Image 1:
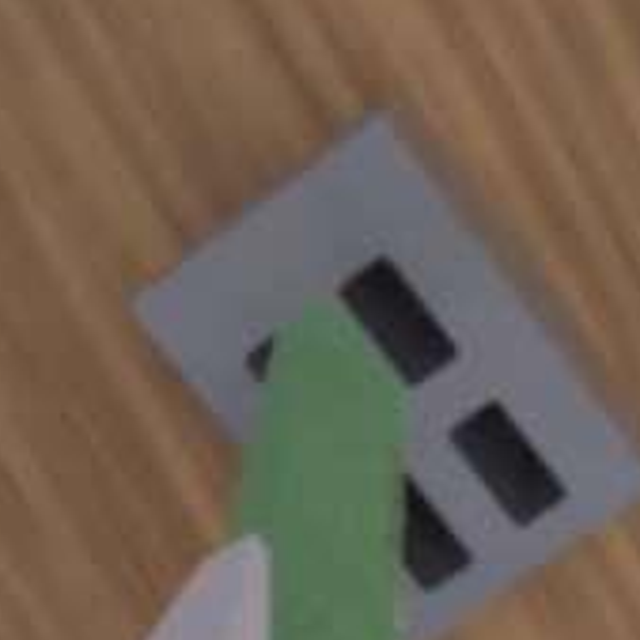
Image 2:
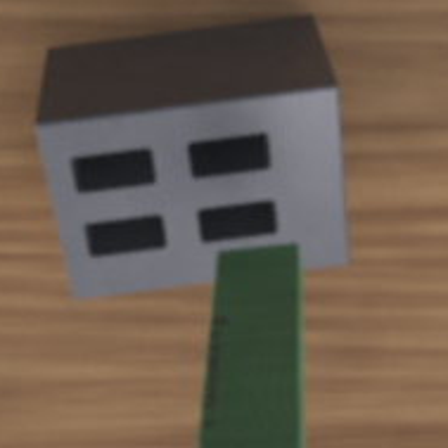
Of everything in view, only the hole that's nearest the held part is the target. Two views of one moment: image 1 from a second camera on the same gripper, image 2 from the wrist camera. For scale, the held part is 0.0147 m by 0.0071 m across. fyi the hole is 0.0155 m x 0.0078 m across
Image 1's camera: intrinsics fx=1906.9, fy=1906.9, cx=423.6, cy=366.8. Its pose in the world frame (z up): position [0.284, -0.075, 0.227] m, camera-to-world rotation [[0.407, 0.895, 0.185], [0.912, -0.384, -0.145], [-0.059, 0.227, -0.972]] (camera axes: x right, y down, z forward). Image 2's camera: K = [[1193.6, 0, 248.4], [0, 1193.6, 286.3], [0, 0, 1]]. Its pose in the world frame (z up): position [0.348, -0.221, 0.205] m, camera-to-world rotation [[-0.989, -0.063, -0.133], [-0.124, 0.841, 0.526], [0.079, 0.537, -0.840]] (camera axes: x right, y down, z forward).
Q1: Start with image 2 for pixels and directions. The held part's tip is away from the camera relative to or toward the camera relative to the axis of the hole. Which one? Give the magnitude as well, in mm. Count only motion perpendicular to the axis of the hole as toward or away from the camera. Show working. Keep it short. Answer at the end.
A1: Image 2: leading end at (260, 261), hole at (237, 221)
Image 1: leading end at (342, 360), hole at (398, 322)
Let g be the gap along the axis, d the offset away from image 2's camera, and s the offset to the right in image 2
s ≈ 2.9 mm
In image 2 it looks 7.7 mm out along the axis: 0.5 g + 0.87 d - 0.01 s = 7.7
In image 1 it looks 6.0 mm out along the axis: 0.22 g - 0.83 d - 0.52 s = 6.0
Solving: g = 21.4 mm, d = -3.4 mm
=> toward, 3.4 mm
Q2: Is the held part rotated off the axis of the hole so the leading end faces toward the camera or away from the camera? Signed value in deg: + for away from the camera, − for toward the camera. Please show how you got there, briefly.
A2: If it were straight, the held part would be seen about 32° from end-on
It's seen about 31° from end-on
Its rear end leans 32 - 31 = 1° toward the camera, so its leading end points away from the camera
=> 1
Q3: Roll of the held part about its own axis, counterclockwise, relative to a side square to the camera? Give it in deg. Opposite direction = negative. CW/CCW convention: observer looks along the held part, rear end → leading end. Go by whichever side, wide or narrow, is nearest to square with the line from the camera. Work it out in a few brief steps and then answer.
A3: Across its leading end, its midline runs from (223, 265) to (297, 258)
Square to the camera, that would run from (222, 260) to (297, 263)
So it's rolled about 10° counterclockwise
=> 10
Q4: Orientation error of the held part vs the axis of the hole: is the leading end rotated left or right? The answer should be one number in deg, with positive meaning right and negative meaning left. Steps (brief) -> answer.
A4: Leading end at (260, 261)
30 mm back along its center line: (255, 360)
If it were straight, that would be at (276, 360)
The difference has a component of 20.7 px left
At about 6.35 px/mm, that's 20.7 / 6.35 = 3.3 mm
Its rear end leans asin(3.3 / 30) = 6° that way, so its leading end points right
=> 6
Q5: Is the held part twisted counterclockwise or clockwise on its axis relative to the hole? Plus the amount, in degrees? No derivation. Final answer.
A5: counterclockwise, 2°
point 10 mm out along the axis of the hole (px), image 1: (391, 339)
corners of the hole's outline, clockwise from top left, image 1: (333, 290), (384, 251), (462, 353), (411, 391)
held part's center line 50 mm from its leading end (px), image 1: (316, 547)
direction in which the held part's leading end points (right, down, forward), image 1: [0.00, -0.32, 0.95]
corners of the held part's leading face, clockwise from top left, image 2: (220, 252), (295, 244), (299, 271), (225, 278)
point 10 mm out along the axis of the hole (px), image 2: (241, 247)
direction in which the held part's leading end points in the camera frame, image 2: [0.03, -0.54, 0.84]
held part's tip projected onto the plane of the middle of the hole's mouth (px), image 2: (250, 203)
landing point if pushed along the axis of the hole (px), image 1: (360, 320)
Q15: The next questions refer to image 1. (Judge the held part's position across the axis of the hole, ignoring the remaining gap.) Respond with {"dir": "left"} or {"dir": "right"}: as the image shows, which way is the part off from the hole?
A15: {"dir": "left"}
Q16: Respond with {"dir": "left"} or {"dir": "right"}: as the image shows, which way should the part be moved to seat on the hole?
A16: {"dir": "right"}
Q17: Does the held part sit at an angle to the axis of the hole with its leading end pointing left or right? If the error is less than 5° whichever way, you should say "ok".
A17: ok
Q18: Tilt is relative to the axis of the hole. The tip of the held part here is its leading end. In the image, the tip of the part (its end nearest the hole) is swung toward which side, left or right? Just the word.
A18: left
